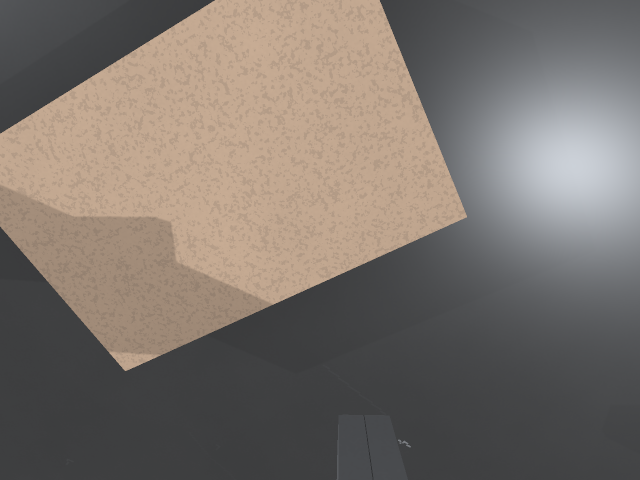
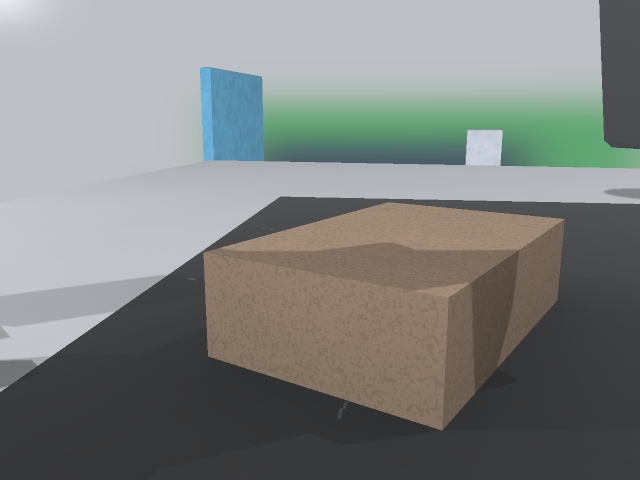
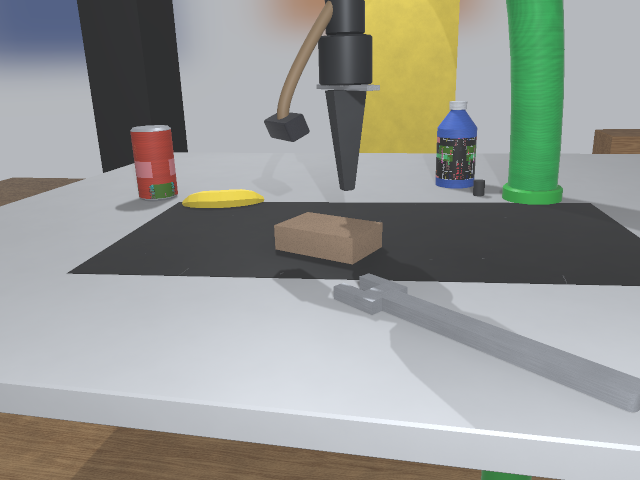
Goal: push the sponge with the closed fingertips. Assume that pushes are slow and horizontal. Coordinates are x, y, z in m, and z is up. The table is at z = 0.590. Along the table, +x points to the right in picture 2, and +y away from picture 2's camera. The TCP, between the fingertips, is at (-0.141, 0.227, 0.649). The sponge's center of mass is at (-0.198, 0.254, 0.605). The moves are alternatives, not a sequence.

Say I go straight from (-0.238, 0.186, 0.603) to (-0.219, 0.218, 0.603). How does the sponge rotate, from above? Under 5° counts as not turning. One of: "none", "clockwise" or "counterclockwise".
none

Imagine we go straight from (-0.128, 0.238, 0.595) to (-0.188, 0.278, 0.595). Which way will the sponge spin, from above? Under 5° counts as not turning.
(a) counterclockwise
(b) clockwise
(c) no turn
a

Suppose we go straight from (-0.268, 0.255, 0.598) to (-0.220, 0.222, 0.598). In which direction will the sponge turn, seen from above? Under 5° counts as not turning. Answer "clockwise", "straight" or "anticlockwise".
anticlockwise

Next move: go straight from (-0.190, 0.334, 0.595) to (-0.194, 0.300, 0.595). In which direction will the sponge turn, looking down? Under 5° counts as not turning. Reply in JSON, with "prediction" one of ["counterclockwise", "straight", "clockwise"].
{"prediction": "straight"}

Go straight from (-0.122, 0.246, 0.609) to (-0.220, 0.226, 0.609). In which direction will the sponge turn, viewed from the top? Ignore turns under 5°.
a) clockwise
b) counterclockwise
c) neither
a

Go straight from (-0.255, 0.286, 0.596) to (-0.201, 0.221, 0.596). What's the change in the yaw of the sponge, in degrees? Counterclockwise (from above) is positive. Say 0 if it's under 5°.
45

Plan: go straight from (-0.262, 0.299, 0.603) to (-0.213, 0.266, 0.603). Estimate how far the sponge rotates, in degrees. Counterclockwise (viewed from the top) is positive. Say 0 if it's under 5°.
0

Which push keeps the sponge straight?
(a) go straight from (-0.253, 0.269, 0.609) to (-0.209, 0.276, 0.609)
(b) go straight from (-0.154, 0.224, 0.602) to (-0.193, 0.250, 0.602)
(b)

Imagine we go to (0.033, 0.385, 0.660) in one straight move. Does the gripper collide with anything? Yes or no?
No

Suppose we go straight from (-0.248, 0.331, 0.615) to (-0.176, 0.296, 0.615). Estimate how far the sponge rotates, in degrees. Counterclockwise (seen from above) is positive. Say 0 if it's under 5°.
-26

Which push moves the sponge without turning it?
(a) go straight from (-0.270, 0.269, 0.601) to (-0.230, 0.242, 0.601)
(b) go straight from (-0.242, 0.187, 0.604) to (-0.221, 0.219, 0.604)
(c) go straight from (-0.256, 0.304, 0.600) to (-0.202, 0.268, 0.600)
(b)

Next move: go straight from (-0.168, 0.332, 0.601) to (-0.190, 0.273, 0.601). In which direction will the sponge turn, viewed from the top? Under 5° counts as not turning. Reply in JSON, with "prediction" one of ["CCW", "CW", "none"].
{"prediction": "none"}

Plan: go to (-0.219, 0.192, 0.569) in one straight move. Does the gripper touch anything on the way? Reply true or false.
true
